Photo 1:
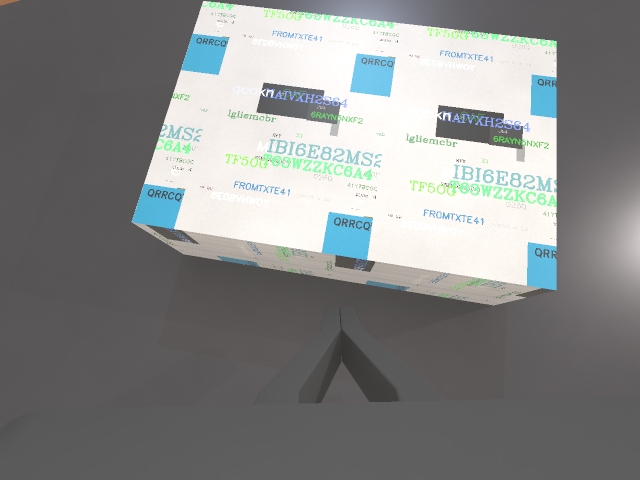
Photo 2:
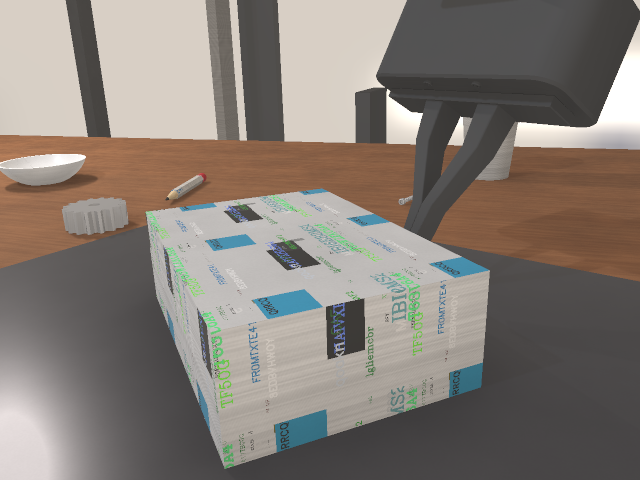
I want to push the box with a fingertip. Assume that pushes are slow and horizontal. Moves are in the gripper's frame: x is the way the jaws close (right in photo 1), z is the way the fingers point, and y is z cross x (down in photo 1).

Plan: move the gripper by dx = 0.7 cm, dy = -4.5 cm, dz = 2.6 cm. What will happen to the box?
It slides along with almost no turn.

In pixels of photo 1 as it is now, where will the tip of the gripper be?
[351, 200]
